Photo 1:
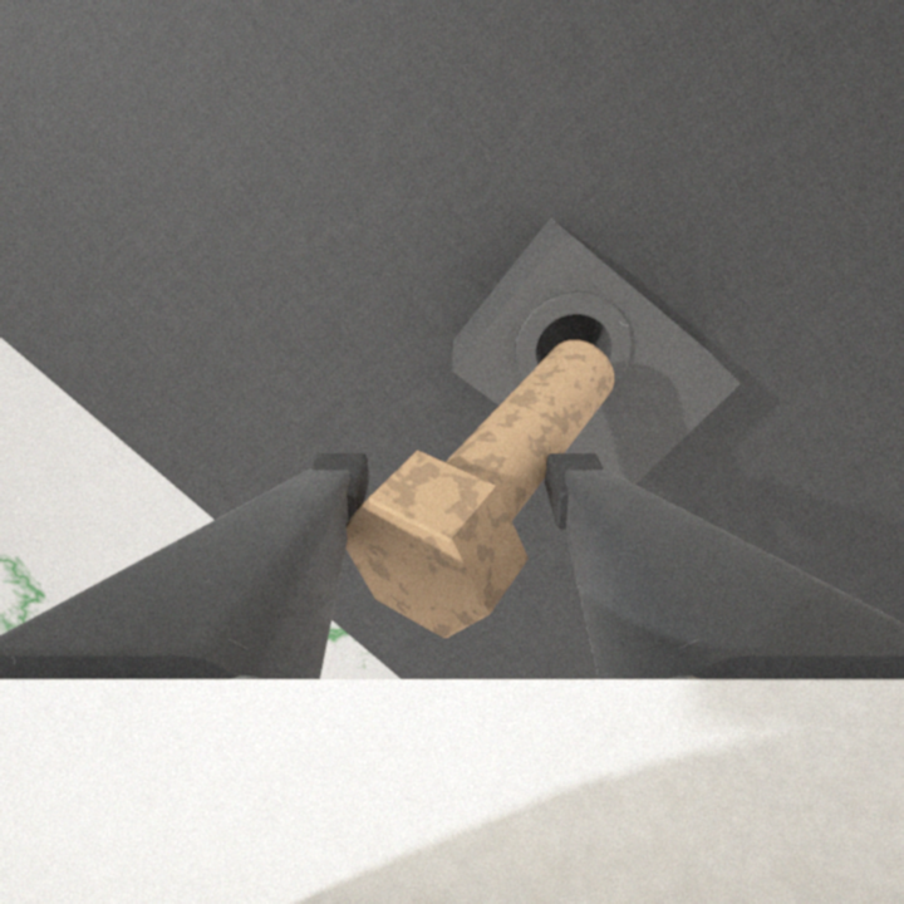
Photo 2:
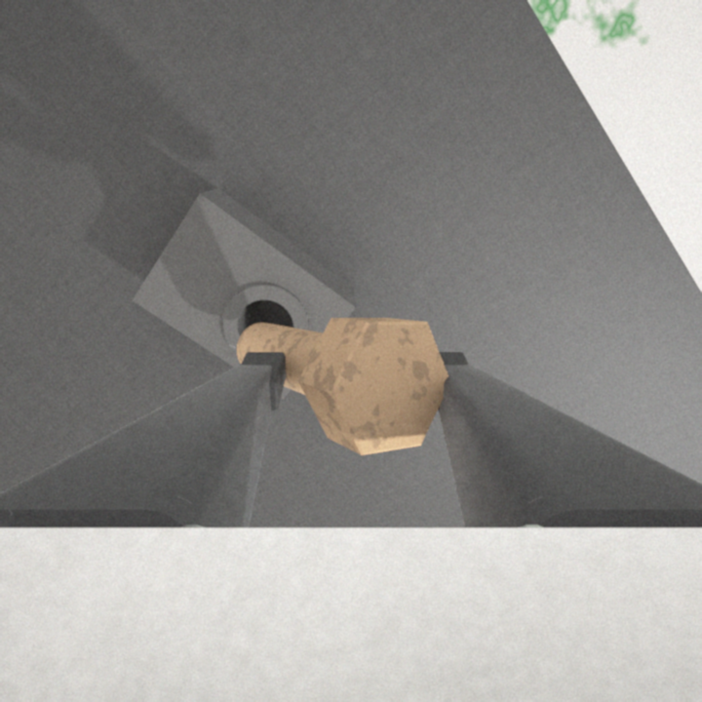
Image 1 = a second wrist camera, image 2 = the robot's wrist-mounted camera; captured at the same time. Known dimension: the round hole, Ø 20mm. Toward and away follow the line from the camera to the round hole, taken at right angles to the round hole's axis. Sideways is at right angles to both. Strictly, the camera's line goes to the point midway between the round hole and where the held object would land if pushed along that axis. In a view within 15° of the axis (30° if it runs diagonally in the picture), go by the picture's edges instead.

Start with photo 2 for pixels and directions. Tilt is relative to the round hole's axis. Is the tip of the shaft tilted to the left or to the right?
The tip is tilted to the left.
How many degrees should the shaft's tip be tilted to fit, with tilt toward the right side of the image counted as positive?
23°
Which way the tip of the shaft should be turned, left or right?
It should be turned to the right.
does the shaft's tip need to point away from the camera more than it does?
no
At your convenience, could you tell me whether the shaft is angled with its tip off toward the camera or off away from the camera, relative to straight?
Away
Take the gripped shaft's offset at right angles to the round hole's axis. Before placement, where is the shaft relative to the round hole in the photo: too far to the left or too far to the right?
It's too far to the right.
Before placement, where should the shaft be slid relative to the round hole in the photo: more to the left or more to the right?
It should be slid more to the left.
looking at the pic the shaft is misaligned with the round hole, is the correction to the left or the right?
to the left
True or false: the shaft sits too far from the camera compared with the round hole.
True
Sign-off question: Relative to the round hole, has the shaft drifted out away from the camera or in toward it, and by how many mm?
Out away from the camera, 1 mm
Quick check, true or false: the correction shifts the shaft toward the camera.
True
